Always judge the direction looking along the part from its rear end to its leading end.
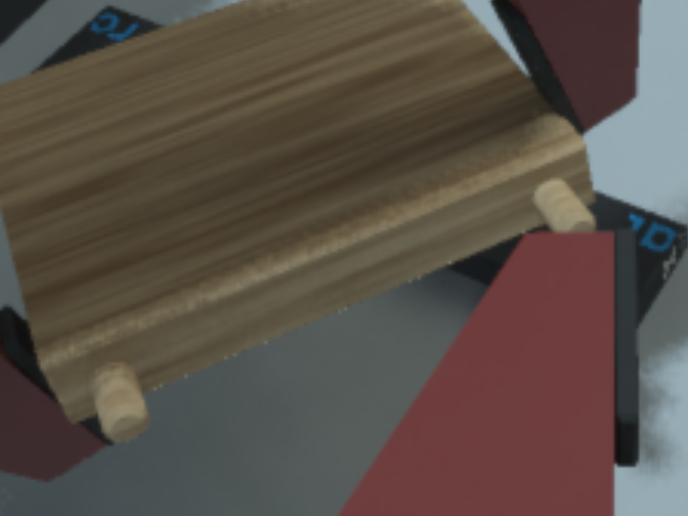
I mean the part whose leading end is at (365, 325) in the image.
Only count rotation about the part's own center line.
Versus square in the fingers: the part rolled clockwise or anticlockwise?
Anticlockwise
